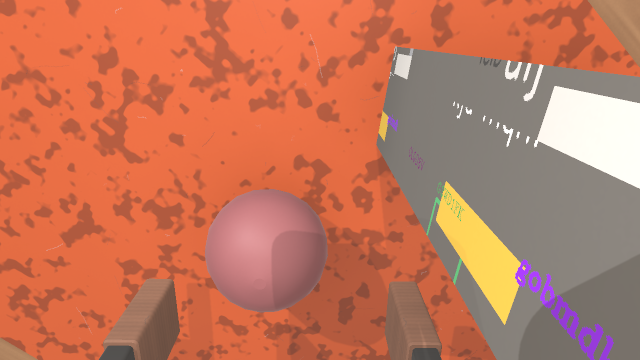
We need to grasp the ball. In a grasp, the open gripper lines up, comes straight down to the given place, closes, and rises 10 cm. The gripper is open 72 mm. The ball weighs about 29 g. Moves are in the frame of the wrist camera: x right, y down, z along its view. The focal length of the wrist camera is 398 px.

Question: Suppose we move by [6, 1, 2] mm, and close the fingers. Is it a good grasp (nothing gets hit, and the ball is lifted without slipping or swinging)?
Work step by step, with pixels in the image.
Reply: Open fingertips: [196, 306] and [401, 308]
Their height above the table: 39 mm
Way in: clear.
The fingers overlap it by 6 mm from their tips.
They meet a corner or a slope.
That's too steep for friction to hold.
Answer: No.
